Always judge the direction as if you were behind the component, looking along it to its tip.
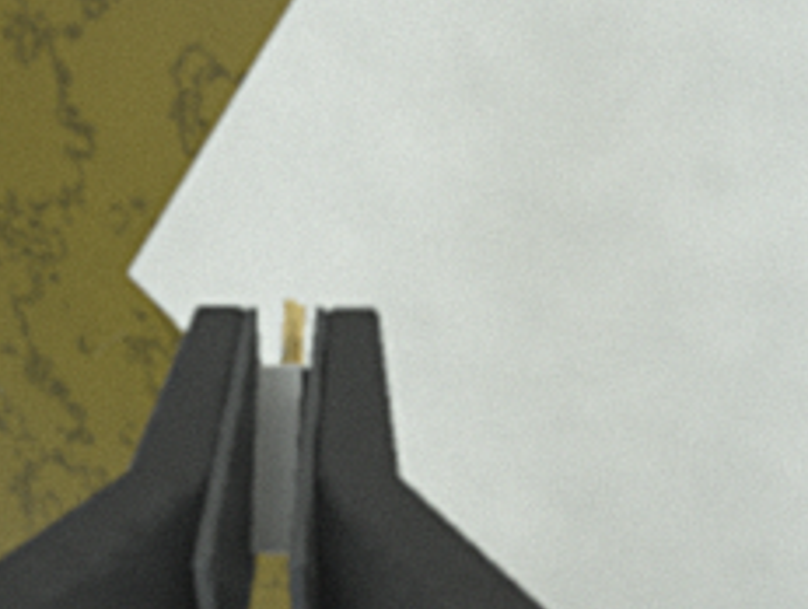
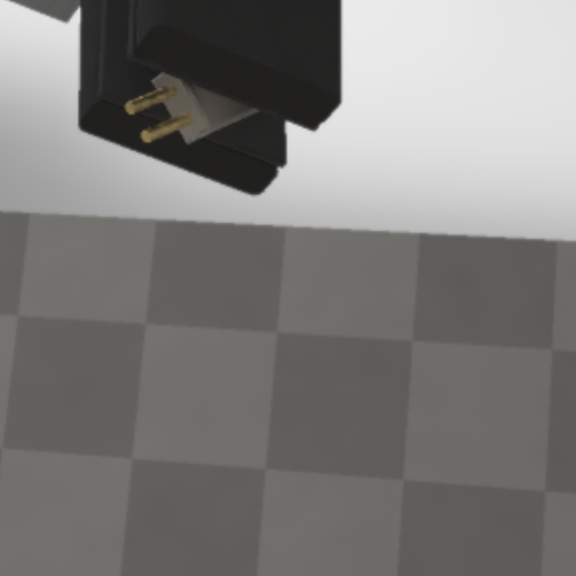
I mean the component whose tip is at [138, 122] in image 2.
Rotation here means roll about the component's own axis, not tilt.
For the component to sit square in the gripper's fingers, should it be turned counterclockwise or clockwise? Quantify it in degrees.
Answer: clockwise, 12 degrees
